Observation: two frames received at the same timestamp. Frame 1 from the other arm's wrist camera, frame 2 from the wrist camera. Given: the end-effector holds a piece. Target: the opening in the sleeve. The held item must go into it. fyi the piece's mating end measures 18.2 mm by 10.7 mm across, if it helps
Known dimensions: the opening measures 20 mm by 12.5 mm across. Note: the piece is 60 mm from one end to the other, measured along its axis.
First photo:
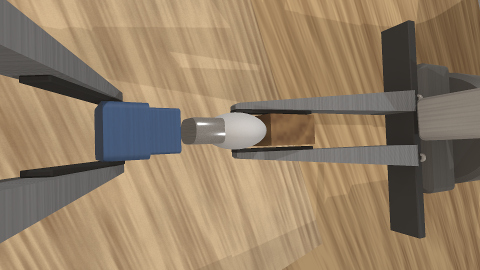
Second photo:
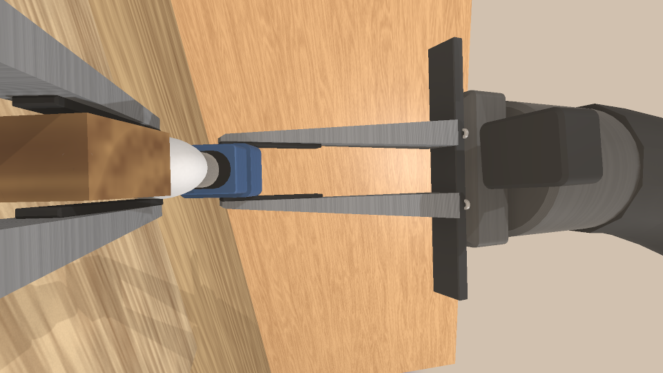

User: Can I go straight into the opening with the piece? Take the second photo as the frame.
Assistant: Yes. It's lined up and straight, so guide it straight in.
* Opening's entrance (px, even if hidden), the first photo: (170, 132)
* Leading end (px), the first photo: (188, 131)
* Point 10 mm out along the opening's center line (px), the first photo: (194, 132)
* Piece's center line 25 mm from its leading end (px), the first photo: (240, 131)
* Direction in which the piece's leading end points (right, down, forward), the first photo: [-0.85, 0.01, -0.52]
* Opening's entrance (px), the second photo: (201, 169)
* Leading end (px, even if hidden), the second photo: (191, 170)
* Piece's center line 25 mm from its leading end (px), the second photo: (147, 167)
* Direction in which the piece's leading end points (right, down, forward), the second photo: [0.10, -0.01, 1.00]
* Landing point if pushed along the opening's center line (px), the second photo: (201, 171)
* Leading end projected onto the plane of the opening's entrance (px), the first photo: (170, 131)
